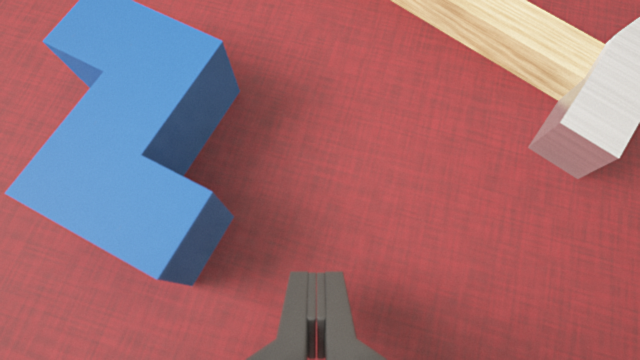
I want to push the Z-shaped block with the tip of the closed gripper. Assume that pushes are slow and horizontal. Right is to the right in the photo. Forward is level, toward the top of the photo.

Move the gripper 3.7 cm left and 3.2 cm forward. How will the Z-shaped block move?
It slides along with almost no turn.

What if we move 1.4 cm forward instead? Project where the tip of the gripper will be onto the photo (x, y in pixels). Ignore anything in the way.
[316, 245]

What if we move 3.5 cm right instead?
[433, 291]

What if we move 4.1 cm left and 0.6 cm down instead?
[185, 292]

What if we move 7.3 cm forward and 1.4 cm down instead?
[317, 100]
